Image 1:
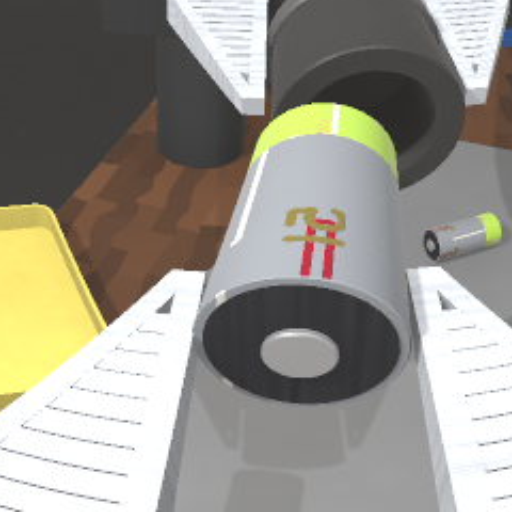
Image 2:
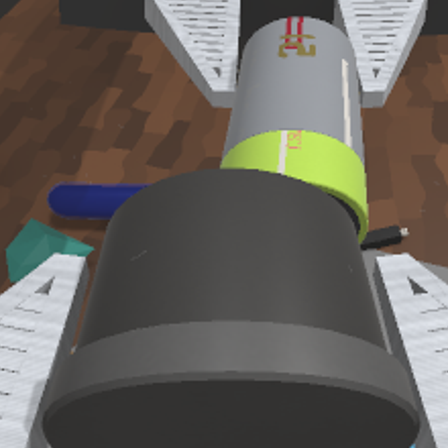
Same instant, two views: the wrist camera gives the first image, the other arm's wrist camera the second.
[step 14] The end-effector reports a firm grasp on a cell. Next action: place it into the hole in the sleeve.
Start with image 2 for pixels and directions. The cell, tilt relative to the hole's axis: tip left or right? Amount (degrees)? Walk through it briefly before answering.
Tip at (288, 230)
50 mm back along its center line: (299, 62)
If it were straight, that would be at (270, 85)
The difference has a component of 28.8 px right
At about 4.34 px/mm, that's 28.8 / 4.34 = 6.6 mm
Its back end leans asin(6.6 / 50) = 8° that way, so its tip points left
Answer: Left, 8 degrees
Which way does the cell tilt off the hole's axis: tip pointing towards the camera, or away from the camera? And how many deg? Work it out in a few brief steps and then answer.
Tip at (288, 230)
50 mm back along its center line: (299, 62)
If it were straight, that would be at (270, 85)
The difference has a component of 23.0 px towards the camera
At about 3.59 px/mm, that's 23.0 / 3.59 = 6.4 mm
Its back end leans asin(6.4 / 50) = 7° that way, so its tip points away from the camera
Answer: Away, 7 degrees
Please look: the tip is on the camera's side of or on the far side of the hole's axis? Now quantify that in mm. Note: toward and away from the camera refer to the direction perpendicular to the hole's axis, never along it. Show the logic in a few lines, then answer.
Image 2: tip at (288, 230), hole at (231, 255)
Image 1: tip at (325, 162), hole at (370, 129)
Let g be the gap along the axis, d the offset away from image 2's camera, and s the offset to the right in image 2
s ≈ 9.1 mm
In image 2 it looks 4.3 mm out along the axis: 0.73 g - 0.68 d + 0.04 s = 4.3
In image 1 it looks 4.5 mm out along the axis: 0.59 g + 0.77 d - 0.23 s = 4.5
Solving: g = 7.8 mm, d = 2.6 mm
Answer: Far side, 2.6 mm
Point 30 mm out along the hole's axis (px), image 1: (394, 230)
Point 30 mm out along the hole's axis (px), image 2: (231, 147)
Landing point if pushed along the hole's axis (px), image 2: (291, 262)
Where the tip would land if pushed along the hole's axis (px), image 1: (322, 138)
